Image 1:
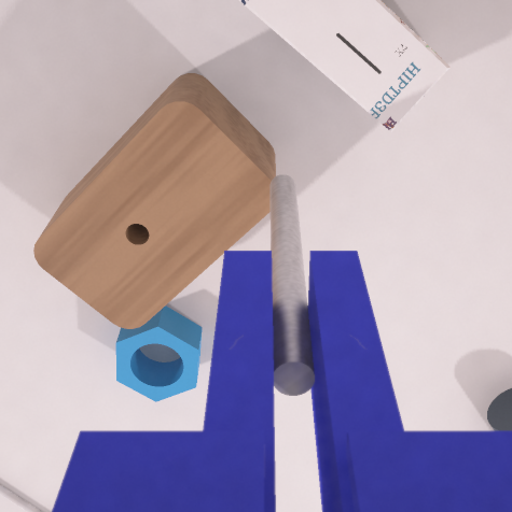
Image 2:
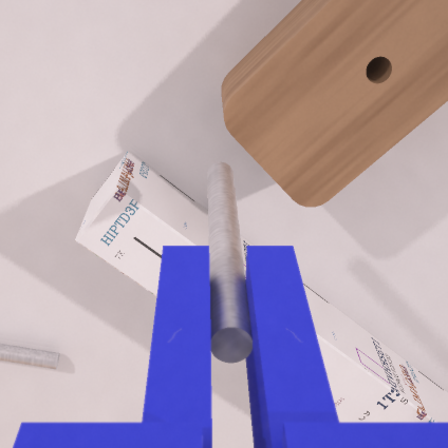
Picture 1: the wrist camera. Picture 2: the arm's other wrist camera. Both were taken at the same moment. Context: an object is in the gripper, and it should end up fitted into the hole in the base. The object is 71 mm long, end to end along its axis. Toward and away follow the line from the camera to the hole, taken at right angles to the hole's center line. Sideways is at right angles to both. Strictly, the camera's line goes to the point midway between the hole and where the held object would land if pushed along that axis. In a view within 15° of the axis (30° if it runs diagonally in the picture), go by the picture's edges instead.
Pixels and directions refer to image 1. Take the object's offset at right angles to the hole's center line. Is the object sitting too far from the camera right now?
No
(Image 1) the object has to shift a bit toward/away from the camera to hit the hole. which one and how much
away, 26.9 mm
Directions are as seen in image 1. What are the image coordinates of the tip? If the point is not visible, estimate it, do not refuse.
(282, 186)
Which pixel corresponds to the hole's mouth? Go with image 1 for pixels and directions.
(137, 234)
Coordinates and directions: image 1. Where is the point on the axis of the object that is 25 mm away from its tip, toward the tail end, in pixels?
(285, 234)
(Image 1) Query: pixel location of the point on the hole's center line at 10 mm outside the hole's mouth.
(130, 251)
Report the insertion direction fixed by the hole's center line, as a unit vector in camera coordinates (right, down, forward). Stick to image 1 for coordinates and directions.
[0.00, -0.53, 0.85]
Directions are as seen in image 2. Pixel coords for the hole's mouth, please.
(378, 70)
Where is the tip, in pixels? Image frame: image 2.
(220, 174)
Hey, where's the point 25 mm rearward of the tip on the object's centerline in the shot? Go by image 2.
(223, 216)
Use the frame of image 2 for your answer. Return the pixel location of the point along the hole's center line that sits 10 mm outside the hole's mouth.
(389, 79)
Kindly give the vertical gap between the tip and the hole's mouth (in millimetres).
16.8
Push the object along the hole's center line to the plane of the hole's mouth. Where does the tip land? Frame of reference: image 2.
(218, 152)
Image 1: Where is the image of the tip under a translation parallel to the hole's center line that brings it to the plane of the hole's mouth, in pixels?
(281, 161)
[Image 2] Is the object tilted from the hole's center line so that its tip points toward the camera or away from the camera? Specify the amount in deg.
0°
